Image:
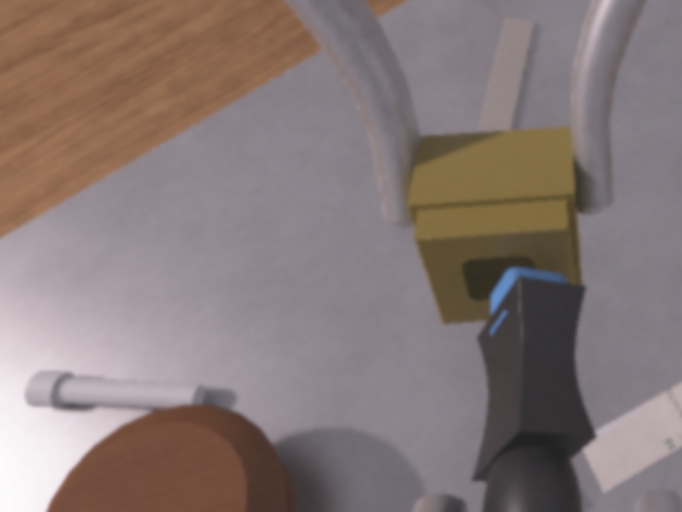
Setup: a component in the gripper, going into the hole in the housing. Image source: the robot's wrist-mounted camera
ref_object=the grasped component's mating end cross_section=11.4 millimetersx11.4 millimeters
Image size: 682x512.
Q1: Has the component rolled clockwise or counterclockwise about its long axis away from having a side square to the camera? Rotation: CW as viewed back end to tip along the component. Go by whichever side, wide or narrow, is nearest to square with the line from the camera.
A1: Clockwise
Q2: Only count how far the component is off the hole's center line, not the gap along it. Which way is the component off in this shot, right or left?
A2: It's off to the right.
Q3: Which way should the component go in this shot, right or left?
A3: It should go left.
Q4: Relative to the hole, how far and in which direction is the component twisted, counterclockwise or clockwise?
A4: It's twisted 26° clockwise.
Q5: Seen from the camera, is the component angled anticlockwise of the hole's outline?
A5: No
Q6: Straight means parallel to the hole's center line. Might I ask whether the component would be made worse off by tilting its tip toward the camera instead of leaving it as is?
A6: Yes
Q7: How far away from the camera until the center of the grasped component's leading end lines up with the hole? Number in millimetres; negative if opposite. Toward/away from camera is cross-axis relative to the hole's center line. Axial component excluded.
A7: +0.8
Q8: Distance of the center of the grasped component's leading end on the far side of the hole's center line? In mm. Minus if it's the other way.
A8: -0.8
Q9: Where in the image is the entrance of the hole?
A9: [501, 279]
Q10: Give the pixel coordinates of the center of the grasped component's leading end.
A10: [528, 285]
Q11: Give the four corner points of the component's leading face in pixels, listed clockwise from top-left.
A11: [510, 265], [568, 275], [546, 304], [490, 296]
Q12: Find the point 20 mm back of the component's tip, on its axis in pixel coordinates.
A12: [530, 394]
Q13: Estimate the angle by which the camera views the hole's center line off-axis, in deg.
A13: 53
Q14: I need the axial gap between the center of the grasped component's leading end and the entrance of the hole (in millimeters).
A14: 1.9
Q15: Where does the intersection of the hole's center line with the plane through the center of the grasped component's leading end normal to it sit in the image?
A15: [500, 288]
